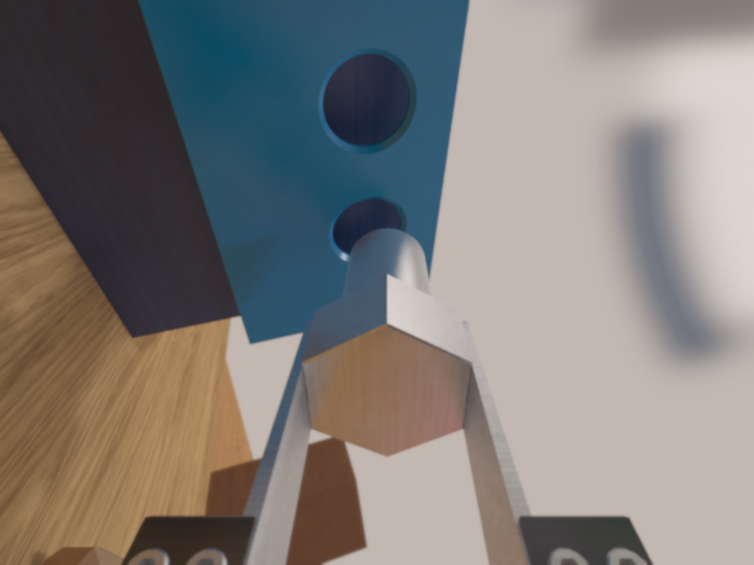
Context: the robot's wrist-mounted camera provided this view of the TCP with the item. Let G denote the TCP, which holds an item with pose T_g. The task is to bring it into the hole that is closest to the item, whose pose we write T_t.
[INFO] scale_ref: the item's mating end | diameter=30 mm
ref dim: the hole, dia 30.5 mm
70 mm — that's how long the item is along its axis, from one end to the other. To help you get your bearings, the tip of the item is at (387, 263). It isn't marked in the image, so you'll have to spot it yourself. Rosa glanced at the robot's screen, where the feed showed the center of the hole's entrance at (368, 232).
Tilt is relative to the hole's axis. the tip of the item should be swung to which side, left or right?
left
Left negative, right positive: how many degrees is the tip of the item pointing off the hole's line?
12.2°
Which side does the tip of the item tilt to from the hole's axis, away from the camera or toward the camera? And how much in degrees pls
away, 18.6°
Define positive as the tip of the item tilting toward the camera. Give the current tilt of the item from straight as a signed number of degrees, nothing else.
-18.6
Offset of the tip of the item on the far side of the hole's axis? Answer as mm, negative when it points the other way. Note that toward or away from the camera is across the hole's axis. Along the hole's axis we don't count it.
2.9
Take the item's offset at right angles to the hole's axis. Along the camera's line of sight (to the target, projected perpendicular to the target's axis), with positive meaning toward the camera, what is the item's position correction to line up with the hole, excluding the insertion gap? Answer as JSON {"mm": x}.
{"mm": 2.9}
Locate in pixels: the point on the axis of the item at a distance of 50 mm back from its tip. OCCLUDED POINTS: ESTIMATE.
(387, 345)
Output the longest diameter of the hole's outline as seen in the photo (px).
72 px
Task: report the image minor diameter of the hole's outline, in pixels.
56 px
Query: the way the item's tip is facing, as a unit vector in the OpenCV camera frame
[0.00, -0.51, 0.86]
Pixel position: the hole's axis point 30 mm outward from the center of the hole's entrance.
(391, 278)
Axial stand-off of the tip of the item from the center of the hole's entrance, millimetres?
19.0 mm
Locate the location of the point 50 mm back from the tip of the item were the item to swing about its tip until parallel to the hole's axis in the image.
(437, 364)
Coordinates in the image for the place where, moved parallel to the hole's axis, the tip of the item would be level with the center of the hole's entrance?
(373, 235)
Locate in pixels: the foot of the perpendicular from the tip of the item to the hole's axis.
(382, 259)
